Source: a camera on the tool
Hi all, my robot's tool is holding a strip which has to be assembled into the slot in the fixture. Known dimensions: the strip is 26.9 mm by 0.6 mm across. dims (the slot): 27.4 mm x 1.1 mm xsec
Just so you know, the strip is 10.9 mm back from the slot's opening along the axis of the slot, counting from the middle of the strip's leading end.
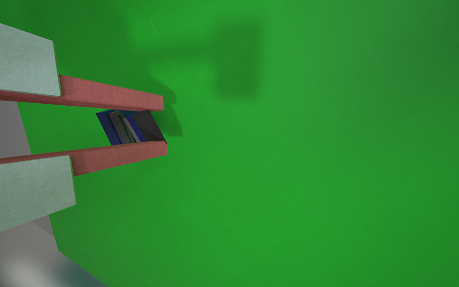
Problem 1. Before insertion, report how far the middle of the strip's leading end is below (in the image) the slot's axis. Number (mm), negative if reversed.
3
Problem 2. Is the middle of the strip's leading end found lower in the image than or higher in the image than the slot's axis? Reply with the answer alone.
Lower
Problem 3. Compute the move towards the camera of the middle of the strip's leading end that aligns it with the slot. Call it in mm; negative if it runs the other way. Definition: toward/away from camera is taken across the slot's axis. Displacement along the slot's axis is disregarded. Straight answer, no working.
-4
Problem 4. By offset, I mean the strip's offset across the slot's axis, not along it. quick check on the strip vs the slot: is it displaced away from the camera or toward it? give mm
toward the camera, 4 mm
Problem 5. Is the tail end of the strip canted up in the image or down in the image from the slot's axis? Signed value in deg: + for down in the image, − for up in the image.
-9.2
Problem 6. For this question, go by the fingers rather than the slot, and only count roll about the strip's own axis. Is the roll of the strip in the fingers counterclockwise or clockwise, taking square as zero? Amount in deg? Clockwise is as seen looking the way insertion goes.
21.1° counterclockwise
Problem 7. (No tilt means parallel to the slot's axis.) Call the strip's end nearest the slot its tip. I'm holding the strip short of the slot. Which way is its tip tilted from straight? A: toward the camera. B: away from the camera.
B
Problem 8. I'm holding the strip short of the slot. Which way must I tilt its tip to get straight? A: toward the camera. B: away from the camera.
A
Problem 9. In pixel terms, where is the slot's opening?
[126, 131]
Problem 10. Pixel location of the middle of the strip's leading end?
[132, 134]
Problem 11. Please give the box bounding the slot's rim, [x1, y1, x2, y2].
[118, 114, 133, 146]
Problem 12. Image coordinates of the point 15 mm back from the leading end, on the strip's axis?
[145, 130]
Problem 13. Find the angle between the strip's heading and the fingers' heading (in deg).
86.6
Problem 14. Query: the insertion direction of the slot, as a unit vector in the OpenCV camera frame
[-0.93, 0.02, 0.37]
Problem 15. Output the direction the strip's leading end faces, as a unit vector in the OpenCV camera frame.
[-0.88, 0.18, 0.44]
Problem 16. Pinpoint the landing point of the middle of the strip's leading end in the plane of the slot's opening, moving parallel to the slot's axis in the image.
[122, 135]
